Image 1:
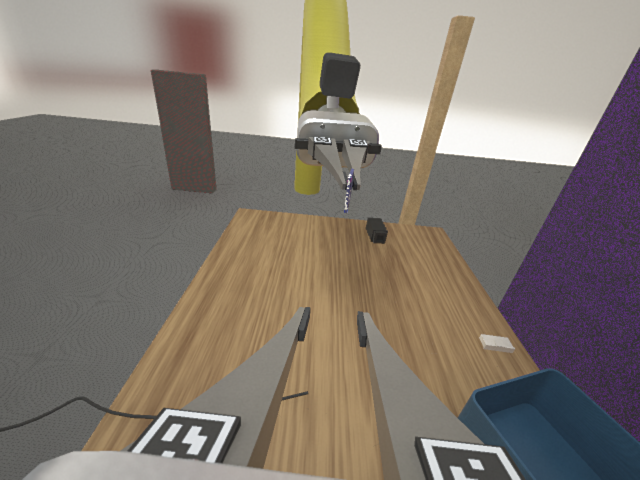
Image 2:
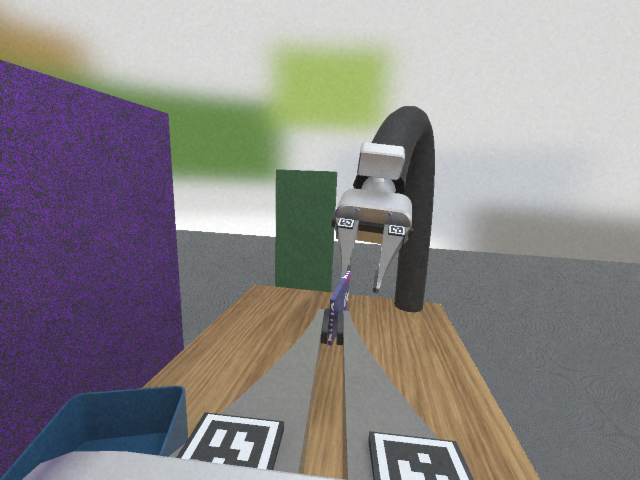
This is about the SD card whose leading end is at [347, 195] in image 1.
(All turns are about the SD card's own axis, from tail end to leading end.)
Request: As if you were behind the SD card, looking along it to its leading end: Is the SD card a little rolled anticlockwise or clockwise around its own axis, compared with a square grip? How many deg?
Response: 0.1° anticlockwise
